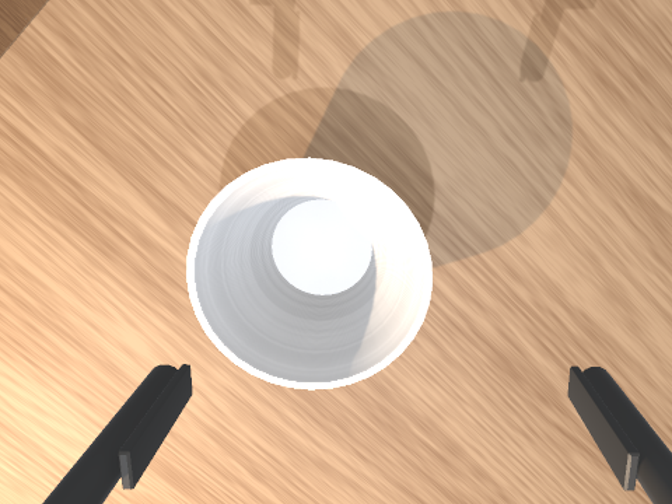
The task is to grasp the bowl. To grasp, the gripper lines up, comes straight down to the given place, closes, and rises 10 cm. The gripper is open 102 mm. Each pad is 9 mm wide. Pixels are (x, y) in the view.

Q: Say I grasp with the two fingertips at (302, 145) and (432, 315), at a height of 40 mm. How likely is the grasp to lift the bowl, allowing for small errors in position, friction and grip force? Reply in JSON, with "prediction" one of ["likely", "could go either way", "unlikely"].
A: {"prediction": "could go either way"}
